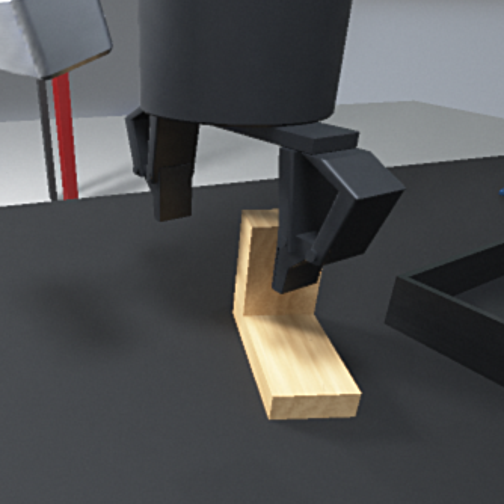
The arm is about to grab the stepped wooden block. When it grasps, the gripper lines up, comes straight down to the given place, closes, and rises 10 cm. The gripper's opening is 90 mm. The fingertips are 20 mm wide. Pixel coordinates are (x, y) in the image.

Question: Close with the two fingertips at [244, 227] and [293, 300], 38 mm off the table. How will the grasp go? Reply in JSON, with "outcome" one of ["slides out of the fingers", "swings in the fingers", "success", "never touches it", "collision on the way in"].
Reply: {"outcome": "success"}
